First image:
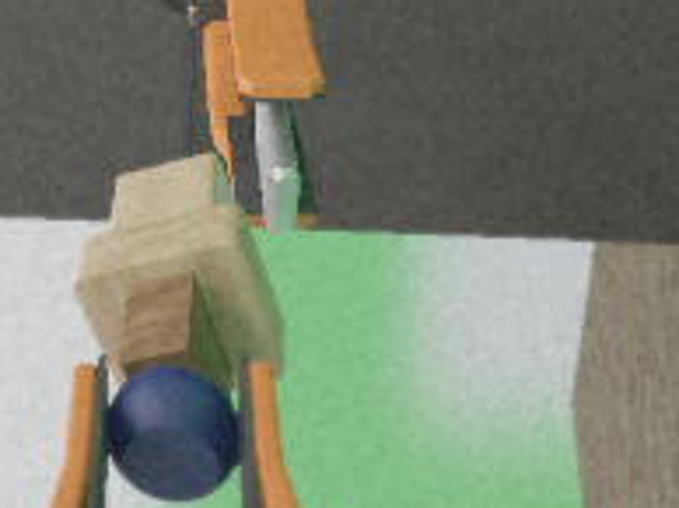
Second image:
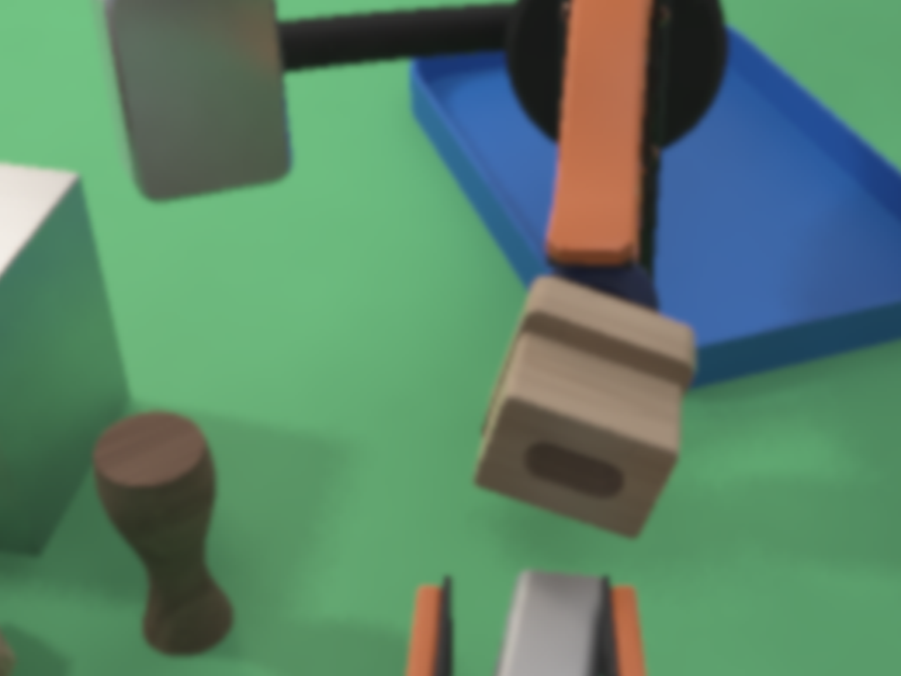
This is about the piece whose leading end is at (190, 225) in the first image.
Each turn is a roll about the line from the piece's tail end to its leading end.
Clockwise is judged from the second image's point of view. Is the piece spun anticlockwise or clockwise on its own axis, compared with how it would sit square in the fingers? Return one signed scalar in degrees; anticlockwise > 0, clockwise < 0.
-18
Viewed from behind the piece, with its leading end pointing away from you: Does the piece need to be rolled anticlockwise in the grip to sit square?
No
